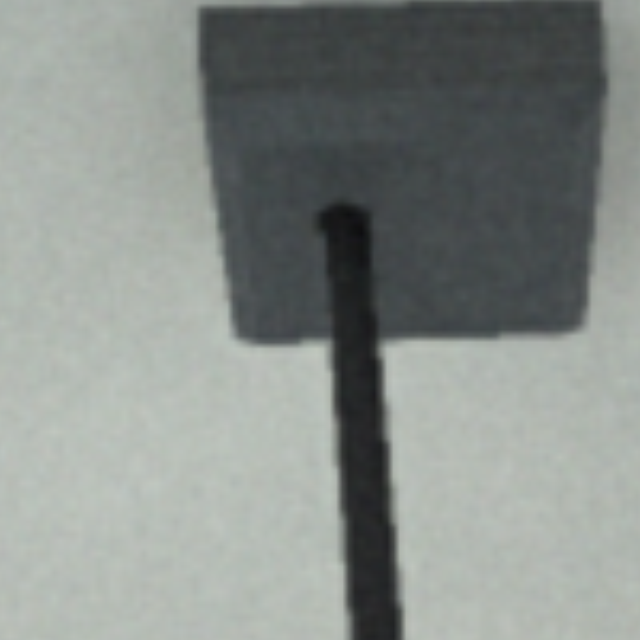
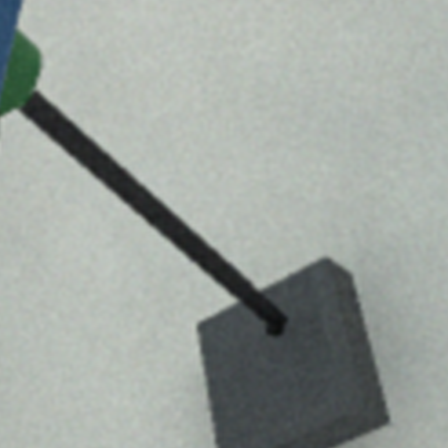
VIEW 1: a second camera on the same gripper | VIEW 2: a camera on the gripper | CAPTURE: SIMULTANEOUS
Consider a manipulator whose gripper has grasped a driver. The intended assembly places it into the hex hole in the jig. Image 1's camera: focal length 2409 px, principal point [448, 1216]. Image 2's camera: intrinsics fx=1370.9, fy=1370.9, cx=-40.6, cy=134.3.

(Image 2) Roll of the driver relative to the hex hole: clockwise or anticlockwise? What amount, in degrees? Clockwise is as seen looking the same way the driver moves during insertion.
Unclear from this view: somewhere between 27° clockwise and 10° anticlockwise. I'd look again from closer, or from another side.
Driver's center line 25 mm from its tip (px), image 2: [188, 242]
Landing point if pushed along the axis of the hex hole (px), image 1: [346, 210]
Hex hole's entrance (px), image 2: [276, 325]
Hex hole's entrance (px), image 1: [343, 221]
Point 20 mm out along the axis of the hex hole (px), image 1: [352, 507]
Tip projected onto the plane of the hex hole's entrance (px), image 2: [282, 323]
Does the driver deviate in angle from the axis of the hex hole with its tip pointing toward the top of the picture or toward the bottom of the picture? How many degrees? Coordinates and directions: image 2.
6° down
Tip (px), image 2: [277, 320]
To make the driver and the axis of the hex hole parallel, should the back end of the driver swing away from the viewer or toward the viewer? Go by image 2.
Away
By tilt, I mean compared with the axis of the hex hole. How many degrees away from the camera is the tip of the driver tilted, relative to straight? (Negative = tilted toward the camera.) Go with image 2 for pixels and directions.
7°
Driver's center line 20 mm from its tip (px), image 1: [365, 480]
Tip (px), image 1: [346, 225]
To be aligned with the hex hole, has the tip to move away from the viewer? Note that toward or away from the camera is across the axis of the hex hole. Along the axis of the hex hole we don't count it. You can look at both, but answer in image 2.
Yes
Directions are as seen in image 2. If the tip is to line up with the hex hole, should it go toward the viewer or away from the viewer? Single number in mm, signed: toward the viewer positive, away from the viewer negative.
-1
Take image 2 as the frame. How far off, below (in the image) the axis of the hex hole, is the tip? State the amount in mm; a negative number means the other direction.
-1
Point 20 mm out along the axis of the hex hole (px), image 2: [185, 269]
